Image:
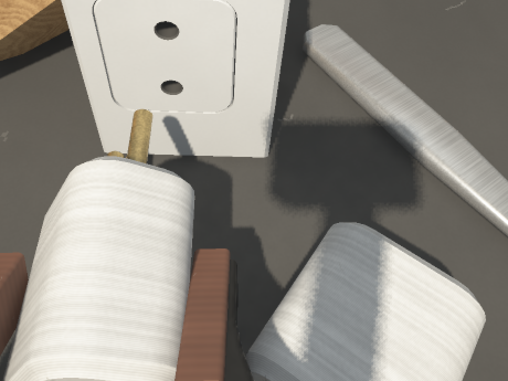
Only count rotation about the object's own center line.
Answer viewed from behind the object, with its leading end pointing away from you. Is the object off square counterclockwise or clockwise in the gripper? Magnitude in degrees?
30 deg clockwise
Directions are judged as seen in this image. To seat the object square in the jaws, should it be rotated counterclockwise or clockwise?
Counterclockwise
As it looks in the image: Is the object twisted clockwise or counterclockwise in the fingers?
Clockwise
